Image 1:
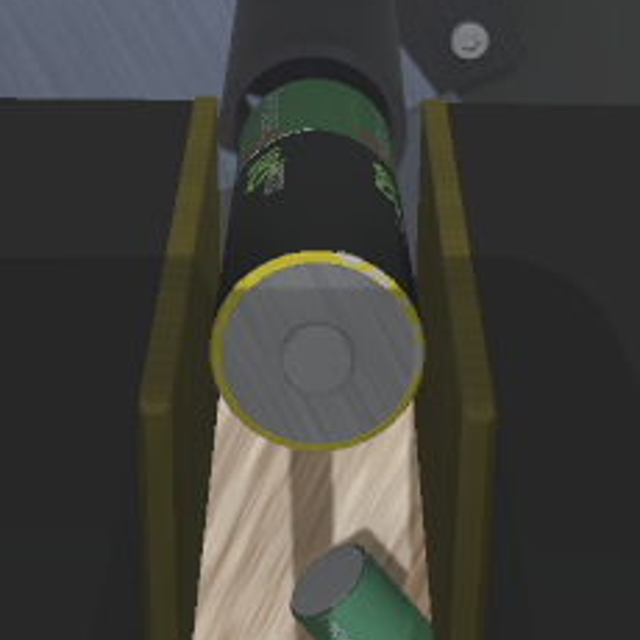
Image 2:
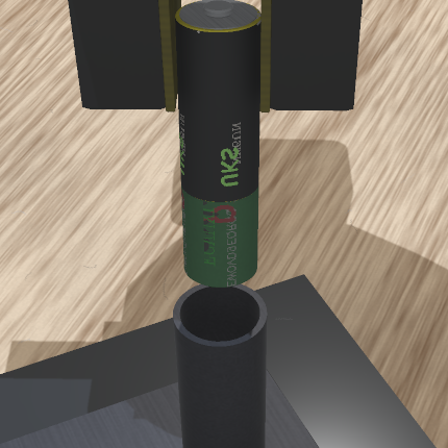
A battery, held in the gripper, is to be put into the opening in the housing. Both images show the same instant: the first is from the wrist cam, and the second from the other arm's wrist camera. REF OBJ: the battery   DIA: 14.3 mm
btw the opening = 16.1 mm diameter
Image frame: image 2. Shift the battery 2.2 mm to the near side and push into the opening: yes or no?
No. Swing the battery's back end 8° to the near side, pivoting on its tip. Then make that move, and push it straight in.
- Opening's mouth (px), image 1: [312, 132]
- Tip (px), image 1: [315, 152]
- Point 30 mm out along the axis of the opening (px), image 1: [309, 273]
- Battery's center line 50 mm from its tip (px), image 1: [317, 355]
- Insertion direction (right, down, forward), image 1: [0.06, -0.40, 0.92]
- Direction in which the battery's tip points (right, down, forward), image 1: [0.05, -0.26, 0.96]
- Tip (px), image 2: [220, 268]
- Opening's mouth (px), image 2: [219, 312]
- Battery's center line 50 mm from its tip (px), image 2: [218, 13]
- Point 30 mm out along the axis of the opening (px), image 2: [216, 192]
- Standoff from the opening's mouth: 9.9 mm
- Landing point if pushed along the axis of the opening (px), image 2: [221, 305]
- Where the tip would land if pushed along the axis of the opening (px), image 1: [315, 111]
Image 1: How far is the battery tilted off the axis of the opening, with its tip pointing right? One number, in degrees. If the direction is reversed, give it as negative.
0
